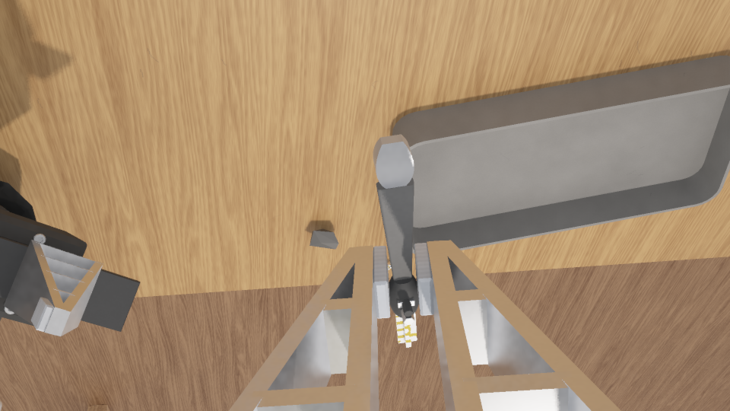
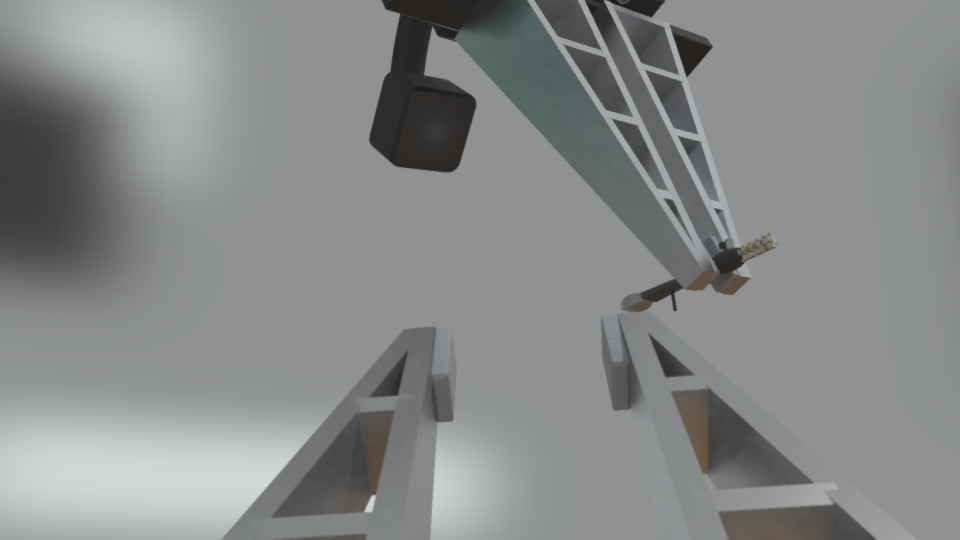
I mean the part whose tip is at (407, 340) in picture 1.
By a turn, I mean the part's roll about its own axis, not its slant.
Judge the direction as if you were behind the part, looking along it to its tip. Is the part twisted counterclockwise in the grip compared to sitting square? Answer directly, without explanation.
yes
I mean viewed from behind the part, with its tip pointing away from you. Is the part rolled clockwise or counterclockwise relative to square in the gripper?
counterclockwise
